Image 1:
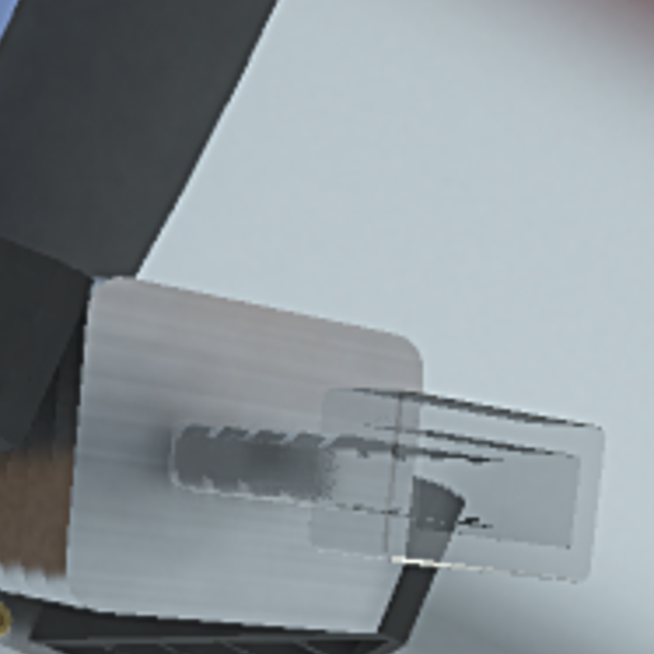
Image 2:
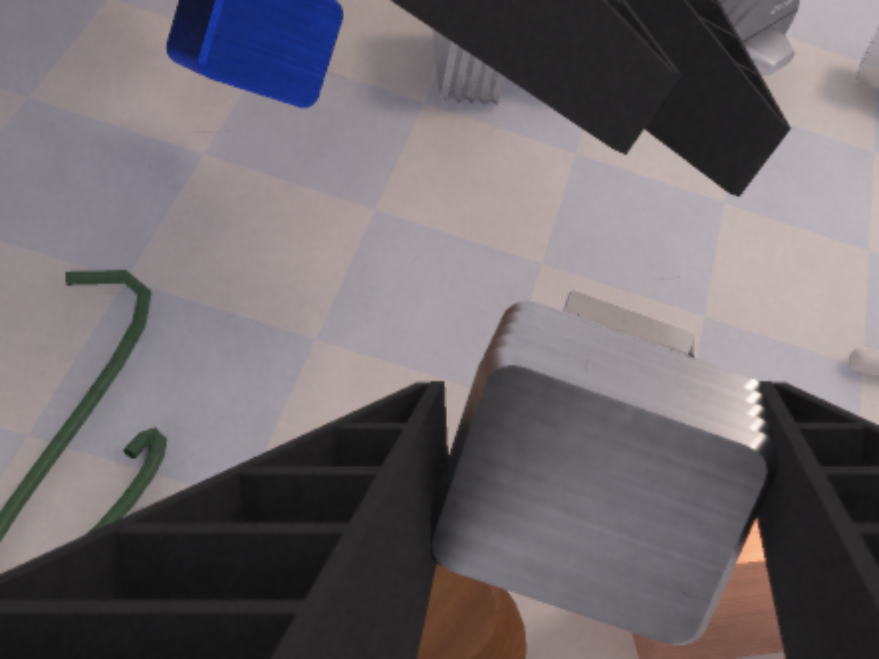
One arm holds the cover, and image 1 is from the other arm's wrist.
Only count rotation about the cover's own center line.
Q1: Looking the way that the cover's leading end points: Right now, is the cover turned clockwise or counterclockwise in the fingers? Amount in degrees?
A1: Clockwise, 19.4°
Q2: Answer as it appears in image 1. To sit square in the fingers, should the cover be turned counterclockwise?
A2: No
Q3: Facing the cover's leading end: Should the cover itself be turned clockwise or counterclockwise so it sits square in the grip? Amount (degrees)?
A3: Clockwise, 19.4°
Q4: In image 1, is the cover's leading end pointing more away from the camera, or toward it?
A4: Toward
